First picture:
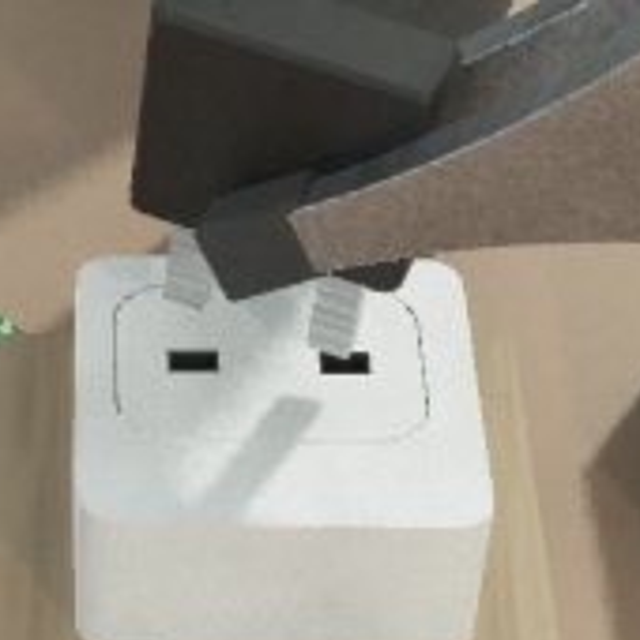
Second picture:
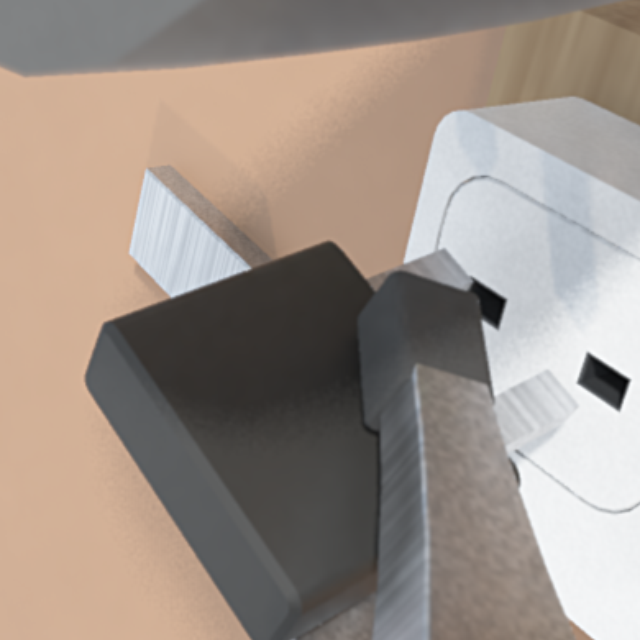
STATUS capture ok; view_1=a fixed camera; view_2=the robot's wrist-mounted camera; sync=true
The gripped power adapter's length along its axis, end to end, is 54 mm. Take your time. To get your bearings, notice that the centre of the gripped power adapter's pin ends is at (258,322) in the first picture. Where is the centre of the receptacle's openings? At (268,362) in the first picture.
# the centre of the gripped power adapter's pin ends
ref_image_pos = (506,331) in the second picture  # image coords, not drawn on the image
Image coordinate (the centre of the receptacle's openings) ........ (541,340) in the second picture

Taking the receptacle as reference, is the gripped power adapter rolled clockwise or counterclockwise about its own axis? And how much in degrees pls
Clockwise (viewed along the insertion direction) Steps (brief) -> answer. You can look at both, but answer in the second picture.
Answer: Across its leading end, its midline runs from (441,255) to (574,412)
Matched to the receptacle, that would run from (431,284) to (589,384)
So it's rolled about 22° clockwise
Answer: 22 deg clockwise
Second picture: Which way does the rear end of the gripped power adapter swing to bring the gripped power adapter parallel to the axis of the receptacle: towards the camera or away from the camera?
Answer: towards
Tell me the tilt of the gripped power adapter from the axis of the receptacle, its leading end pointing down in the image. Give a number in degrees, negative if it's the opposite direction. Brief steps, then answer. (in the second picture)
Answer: Leading end at (506,331)
50 mm back along its center line: (210,470)
If it were straight, that would be at (204,416)
The difference has a component of 53.7 px down in the image
At about 8.97 px/mm, that's 53.7 / 8.97 = 6.0 mm
Its rear end leans asin(6.0 / 50) = 7° that way, so its leading end points up in the image
Answer: -7
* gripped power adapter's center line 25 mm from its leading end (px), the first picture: (279,193)
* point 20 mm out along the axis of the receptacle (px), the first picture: (278,249)
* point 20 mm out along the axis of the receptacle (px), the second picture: (438,370)
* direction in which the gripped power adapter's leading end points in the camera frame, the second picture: [0.78, -0.28, 0.56]
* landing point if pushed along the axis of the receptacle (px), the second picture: (534,323)
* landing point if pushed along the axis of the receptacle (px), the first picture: (255,354)
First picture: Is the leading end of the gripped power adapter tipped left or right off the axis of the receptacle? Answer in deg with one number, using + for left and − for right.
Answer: 3
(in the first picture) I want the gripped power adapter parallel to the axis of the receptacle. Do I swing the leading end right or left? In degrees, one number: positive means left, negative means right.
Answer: -3
